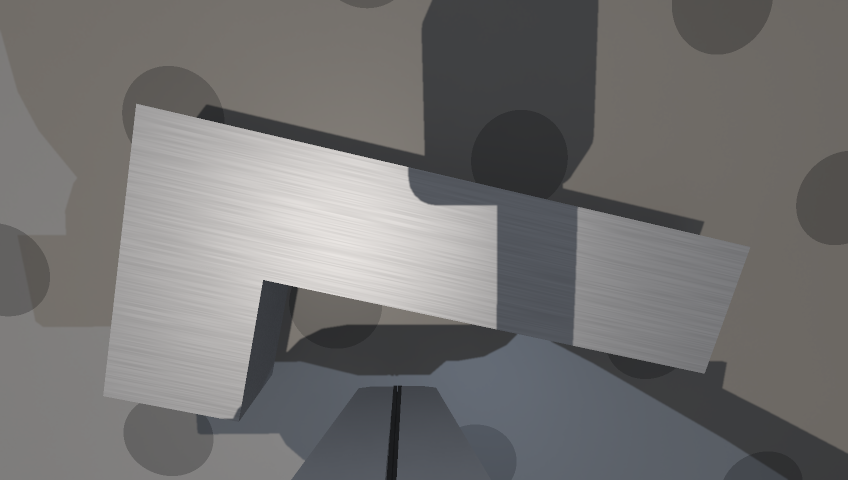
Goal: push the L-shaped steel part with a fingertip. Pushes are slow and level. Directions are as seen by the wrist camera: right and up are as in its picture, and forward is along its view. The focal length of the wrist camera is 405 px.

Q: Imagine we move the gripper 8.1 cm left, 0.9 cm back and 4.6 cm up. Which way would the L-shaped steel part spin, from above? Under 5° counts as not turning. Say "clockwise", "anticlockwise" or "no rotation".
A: clockwise

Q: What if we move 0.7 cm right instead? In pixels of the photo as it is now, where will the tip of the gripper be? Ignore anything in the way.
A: [424, 391]
